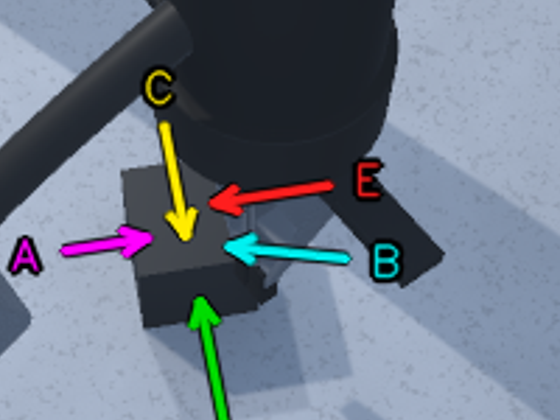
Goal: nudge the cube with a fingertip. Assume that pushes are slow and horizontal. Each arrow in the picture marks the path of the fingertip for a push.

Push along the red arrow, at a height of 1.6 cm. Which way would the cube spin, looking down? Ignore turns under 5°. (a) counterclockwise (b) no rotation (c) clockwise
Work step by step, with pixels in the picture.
The push goes from (329, 185) to (214, 203).
In the picture, it goes mostly left.
The center of mass is at (190, 242). Projected to the push's height, it's at (190, 249).
The push's line passes above the center of mass.
Pushing left, above the center of mass, turns it counterclockwise.
Answer: a
